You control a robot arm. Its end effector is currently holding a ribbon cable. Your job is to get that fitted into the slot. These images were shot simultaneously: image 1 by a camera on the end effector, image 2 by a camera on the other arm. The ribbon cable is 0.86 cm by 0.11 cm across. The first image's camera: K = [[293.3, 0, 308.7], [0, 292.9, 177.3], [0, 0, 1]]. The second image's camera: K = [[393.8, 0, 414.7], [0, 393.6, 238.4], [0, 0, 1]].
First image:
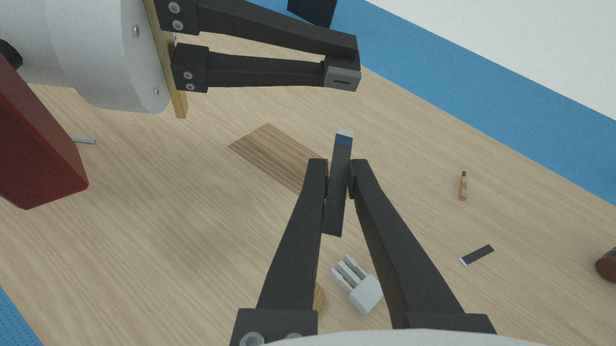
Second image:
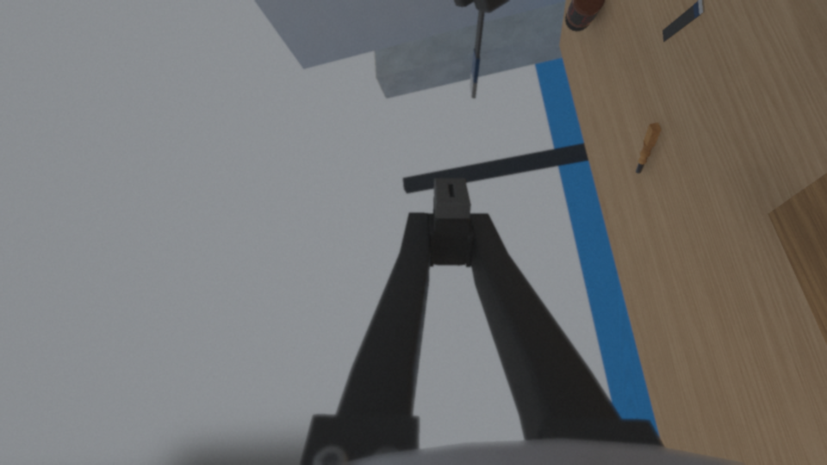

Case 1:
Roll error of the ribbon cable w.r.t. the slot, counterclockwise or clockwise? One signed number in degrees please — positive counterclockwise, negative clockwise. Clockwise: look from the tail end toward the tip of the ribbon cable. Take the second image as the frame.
-2
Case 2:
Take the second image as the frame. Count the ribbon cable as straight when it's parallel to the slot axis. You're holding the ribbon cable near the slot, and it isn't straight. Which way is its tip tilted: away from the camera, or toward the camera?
away
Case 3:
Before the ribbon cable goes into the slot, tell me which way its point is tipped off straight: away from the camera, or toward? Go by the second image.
Away
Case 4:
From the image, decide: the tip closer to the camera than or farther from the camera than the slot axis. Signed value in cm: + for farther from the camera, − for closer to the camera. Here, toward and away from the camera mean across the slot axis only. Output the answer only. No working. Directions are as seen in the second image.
0.19
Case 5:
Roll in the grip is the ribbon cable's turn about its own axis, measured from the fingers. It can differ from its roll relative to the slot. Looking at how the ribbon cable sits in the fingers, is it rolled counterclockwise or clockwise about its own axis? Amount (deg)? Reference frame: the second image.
clockwise, 14°
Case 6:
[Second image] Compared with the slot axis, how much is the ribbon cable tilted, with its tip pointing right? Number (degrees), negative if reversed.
-1
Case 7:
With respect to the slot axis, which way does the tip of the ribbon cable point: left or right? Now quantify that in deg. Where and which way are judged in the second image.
left, 1°
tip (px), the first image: (345, 130)
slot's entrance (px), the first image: (342, 82)
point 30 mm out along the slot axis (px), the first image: (344, 126)
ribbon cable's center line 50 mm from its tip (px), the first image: (332, 222)
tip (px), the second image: (472, 92)
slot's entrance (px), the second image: (451, 189)
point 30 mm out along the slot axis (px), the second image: (458, 88)
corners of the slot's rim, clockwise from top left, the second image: (448, 183), (453, 183), (455, 196), (449, 196)
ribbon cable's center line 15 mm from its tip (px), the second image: (479, 31)
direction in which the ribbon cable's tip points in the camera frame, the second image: [-0.01, 0.74, 0.67]
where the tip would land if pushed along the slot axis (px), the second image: (464, 187)
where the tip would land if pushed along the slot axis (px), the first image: (342, 88)
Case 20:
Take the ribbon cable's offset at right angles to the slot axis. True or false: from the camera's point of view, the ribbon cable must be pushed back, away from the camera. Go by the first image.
False
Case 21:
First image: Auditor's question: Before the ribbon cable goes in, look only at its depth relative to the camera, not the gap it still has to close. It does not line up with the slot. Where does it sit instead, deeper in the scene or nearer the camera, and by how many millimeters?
Deeper in the scene, 4.3 mm
